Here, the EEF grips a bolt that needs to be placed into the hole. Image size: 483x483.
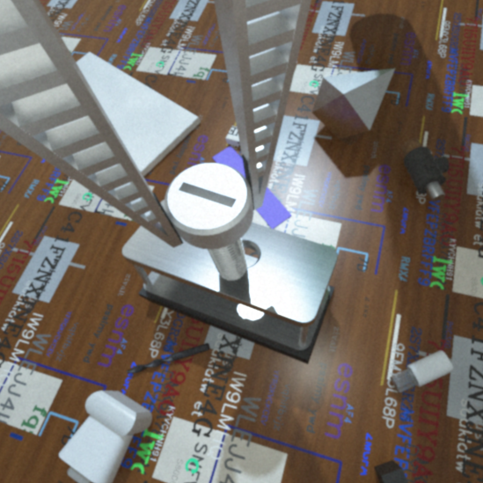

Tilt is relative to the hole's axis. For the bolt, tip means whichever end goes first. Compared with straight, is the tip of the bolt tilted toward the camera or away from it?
The tip is tilted 11° away from the camera.
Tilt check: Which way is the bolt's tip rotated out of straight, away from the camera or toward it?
The tip is rotated 11° away from the camera.
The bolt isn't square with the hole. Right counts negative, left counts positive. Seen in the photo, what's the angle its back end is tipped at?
3°
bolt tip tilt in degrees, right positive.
3
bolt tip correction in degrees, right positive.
-3
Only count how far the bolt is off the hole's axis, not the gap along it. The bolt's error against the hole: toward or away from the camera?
Toward
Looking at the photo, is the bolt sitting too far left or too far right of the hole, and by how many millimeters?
Too far left, 8.4 mm
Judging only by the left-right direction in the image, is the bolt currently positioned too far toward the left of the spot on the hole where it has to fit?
Yes
